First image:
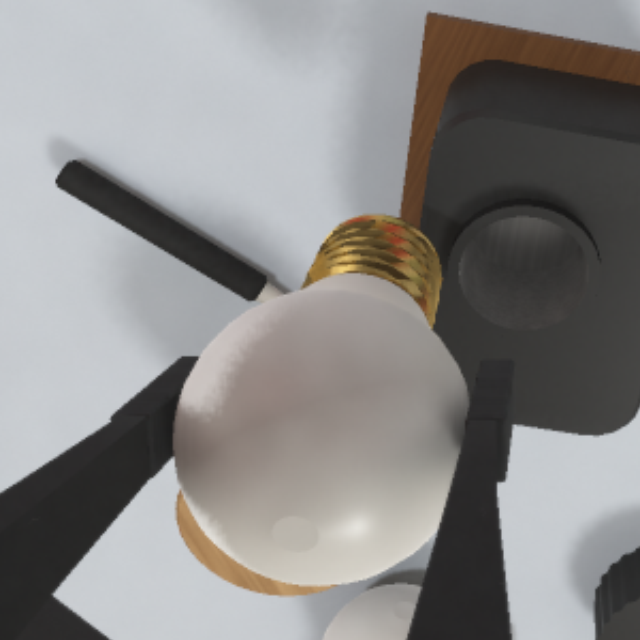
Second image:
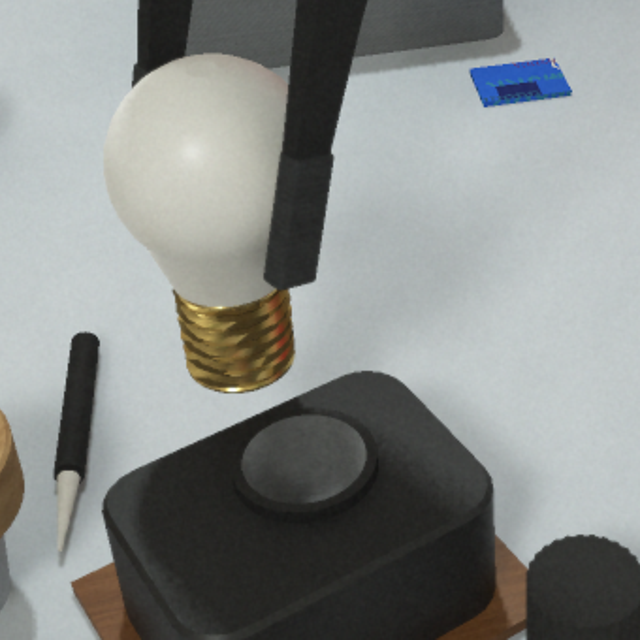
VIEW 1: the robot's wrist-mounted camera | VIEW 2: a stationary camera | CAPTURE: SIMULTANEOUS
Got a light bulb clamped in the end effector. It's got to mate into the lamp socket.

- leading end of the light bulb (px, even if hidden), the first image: (380, 268)
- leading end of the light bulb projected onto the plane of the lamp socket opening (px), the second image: (245, 384)
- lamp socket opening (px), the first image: (524, 275)
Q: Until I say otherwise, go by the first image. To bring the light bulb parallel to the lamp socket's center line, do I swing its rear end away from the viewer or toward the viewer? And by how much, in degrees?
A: 1° away
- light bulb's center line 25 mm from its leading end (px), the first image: (359, 333)
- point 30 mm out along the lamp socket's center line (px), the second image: (291, 355)
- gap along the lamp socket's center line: 8 mm
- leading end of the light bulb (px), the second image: (241, 359)
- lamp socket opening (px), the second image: (304, 457)
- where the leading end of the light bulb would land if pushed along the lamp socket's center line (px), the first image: (385, 250)
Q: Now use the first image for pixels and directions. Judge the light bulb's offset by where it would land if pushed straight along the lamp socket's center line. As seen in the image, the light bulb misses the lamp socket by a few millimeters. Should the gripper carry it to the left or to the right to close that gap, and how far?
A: To the right, 29 mm
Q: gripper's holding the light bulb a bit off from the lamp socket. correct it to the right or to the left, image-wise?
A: to the right
